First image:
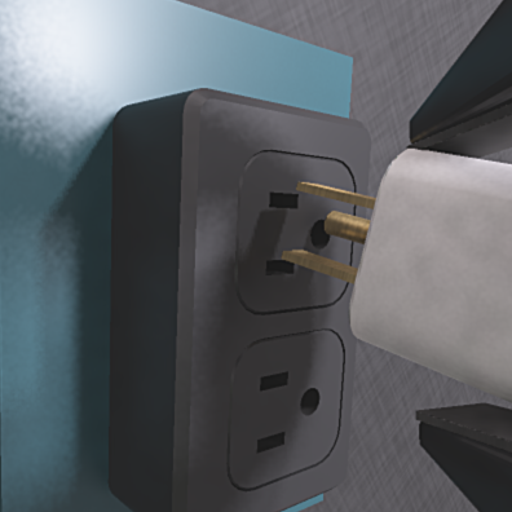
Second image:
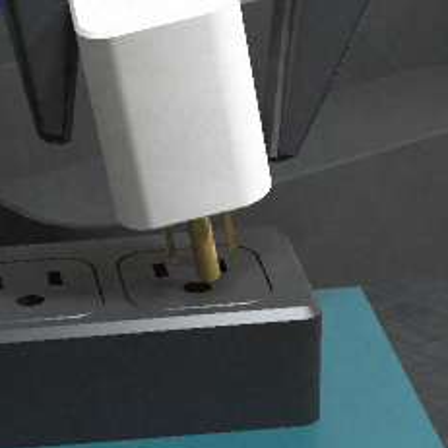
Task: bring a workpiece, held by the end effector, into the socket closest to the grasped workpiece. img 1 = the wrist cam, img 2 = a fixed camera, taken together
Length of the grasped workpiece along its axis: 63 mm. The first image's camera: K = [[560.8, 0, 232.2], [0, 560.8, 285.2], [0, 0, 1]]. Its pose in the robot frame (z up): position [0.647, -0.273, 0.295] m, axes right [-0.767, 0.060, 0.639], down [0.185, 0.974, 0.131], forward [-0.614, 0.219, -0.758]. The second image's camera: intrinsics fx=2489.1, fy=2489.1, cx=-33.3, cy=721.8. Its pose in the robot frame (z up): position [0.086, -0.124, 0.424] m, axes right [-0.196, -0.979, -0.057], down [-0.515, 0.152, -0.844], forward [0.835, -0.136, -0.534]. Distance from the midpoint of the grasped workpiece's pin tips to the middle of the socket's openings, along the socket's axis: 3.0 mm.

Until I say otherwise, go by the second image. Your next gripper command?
Tilt the workpiece's rear end 9° to the right and 10° further from the camera, pivoting on its tip. Move the workpiece 2.6 mm to the left. Then push it straight in.
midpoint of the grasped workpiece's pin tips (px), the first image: (313, 221)
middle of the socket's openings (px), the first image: (300, 234)
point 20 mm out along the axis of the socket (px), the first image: (386, 241)
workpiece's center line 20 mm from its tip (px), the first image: (408, 248)
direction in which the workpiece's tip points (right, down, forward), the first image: [-0.73, -0.30, 0.62]
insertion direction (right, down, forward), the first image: [-0.64, -0.13, 0.76]
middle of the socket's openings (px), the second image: (193, 276)
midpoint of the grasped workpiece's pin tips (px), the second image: (205, 262)
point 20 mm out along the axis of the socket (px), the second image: (192, 186)
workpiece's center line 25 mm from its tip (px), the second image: (184, 160)
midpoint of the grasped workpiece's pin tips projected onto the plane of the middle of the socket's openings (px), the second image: (205, 276)
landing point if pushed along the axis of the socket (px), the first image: (301, 220)
